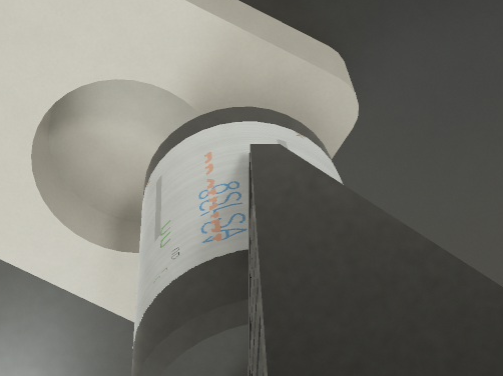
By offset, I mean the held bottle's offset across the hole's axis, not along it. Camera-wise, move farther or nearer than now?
Farther
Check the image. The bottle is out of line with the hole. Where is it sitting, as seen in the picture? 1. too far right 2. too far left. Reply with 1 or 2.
1
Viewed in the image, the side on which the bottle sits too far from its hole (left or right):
Right
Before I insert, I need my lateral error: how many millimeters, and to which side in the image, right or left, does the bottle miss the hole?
25.2 mm, right
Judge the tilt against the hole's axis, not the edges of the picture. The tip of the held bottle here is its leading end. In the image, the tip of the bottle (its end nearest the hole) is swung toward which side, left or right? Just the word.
left
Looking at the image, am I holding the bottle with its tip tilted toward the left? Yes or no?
Yes
